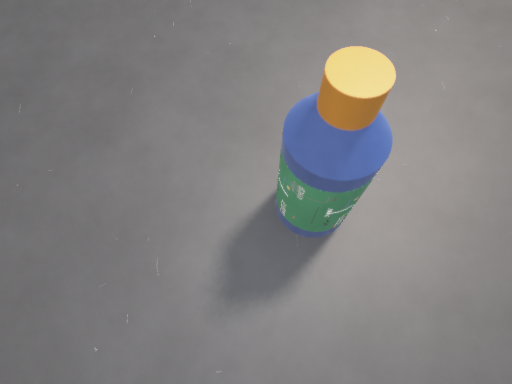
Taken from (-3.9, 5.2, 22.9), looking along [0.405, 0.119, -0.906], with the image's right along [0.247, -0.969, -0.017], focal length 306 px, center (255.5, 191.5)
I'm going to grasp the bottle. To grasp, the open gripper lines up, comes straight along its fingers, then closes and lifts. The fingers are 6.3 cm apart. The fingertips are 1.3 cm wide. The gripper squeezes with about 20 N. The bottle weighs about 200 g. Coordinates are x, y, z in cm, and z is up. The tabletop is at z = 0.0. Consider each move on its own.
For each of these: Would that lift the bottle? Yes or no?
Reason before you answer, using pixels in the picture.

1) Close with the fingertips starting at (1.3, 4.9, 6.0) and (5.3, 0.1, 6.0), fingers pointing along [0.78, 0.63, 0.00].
Open fingertips: (288, 238) and (381, 195)
Their height above the table: 6.0 cm
Way in: clear.
Between the pads: nothing. They close 0.4 cm short of it.
Answer: No

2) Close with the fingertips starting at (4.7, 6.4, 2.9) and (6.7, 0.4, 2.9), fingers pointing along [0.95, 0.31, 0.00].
Open fingertips: (274, 201) and (362, 195)
Their height above the table: 2.9 cm
Way in: clear.
The fingers overlap it by 2.0 cm from their tips.
Width at the pads: 5.3 cm
Once gripped, the pads press on it about 15° from head-on.
Weight: about 200 g
Center of mass: (323, 168)
The pads can hold that.
Answer: Yes
